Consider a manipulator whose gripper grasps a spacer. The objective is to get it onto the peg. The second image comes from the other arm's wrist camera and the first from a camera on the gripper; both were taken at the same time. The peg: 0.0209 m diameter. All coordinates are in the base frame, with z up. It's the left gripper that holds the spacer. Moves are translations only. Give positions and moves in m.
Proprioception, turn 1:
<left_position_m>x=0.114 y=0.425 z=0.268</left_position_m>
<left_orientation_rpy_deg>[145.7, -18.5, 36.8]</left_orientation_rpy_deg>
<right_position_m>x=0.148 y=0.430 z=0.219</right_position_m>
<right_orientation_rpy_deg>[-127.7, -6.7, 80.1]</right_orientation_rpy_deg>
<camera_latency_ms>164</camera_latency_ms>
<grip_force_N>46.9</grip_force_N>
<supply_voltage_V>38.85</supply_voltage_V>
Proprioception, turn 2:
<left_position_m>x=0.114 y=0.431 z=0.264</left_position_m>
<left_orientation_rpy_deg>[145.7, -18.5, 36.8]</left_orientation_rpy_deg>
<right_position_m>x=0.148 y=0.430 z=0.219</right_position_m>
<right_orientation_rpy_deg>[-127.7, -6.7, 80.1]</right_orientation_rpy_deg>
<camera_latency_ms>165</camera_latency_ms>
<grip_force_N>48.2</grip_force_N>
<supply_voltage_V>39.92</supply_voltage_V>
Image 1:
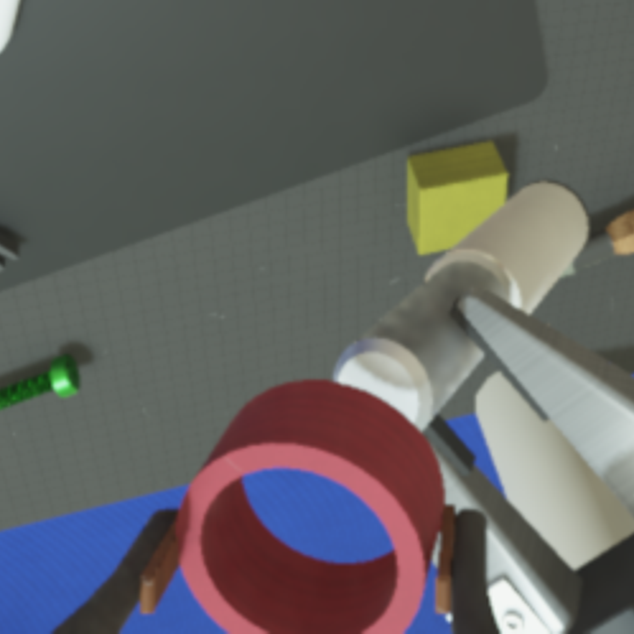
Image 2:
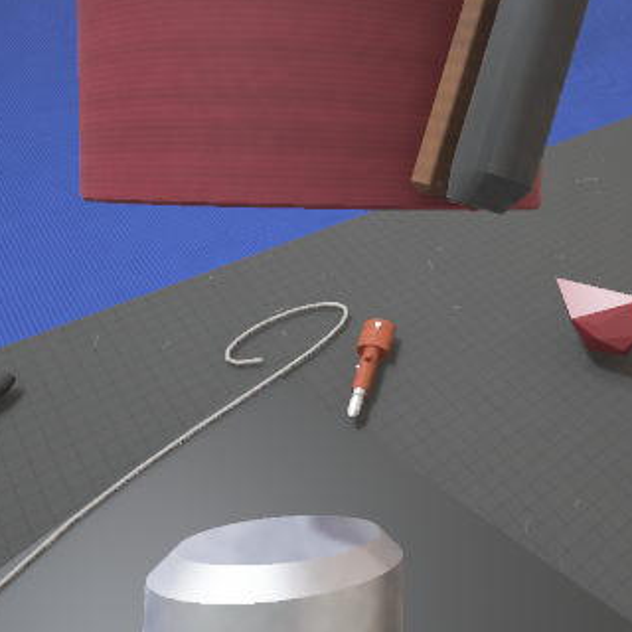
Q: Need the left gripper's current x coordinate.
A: 0.114

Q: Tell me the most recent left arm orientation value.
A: [145.7, -18.5, 36.8]

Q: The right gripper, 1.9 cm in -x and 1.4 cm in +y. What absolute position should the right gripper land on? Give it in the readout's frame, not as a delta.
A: x=0.129 y=0.444 z=0.219
